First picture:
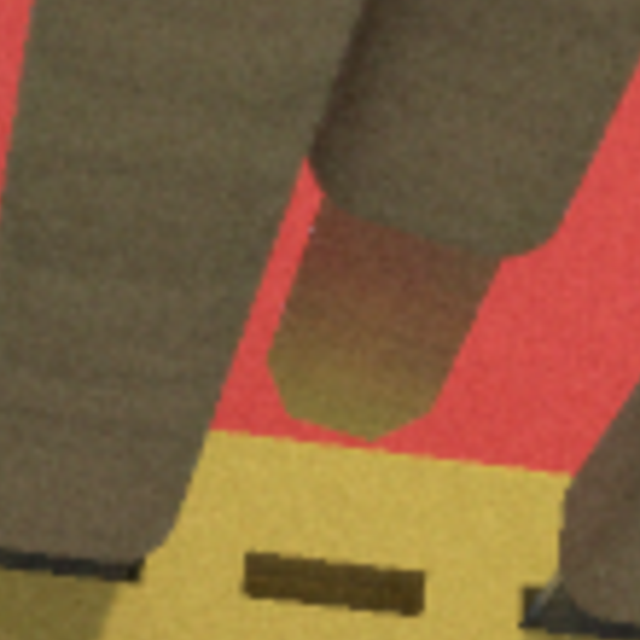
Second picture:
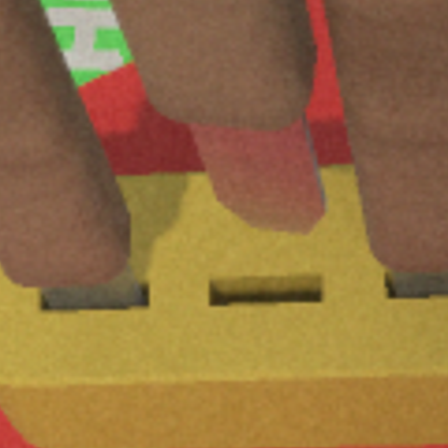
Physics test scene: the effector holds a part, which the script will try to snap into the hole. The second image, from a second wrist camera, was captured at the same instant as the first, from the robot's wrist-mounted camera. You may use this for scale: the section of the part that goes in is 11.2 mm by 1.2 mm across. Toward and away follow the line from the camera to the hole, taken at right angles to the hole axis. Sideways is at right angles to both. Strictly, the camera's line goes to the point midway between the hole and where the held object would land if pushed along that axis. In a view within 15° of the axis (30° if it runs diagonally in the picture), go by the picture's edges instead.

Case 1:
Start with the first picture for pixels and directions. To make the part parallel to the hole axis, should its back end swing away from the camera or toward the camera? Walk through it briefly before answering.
Tip at (331, 425)
50 mm back along its center line: (476, 70)
If it were straight, that would be at (473, 111)
The difference has a component of 39.0 px away from the camera
At about 16.96 px/mm, that's 39.0 / 16.96 = 2.3 mm
Its back end leans asin(2.3 / 50) = 3° that way, so its tip points toward the camera
So: toward

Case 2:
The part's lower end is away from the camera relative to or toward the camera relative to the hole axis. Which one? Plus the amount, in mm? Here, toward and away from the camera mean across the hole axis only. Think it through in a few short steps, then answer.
The first picture: tip at (331, 425), hole at (334, 584)
The second picture: tip at (280, 228), hole at (265, 289)
Let g be the gap along the axis, d the offset away from the first picture's camera, and s the offset to the right in the first picture
s ≈ -5.0 mm
In the first picture it looks 8.7 mm out along the axis: 0.31 g + 0.95 d + 0.03 s = 8.7
In the second picture it looks 5.6 mm out along the axis: 0.38 g - 0.77 d + 0.52 s = 5.6
Solving: g = 24.4 mm, d = 1.4 mm
So: away, 1.4 mm

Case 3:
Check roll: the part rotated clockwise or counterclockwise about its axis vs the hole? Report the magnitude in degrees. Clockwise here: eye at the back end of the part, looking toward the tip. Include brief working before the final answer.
Across its tip, its midline runs from (289, 411) to (374, 438)
Matched to the hole, that would run from (287, 419) to (375, 430)
So it's rolled about 10° clockwise
So: clockwise, 10 degrees
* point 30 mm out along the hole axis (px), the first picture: (404, 449)
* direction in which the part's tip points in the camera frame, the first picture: [-0.23, 0.59, 0.78]
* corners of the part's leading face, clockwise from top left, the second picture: (252, 222), (308, 229), (307, 235), (251, 227)
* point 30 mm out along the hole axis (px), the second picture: (232, 183)
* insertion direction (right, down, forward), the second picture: [0.23, 0.58, 0.79]
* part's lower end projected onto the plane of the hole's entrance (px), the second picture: (303, 312)
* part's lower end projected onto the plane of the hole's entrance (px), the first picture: (281, 537)
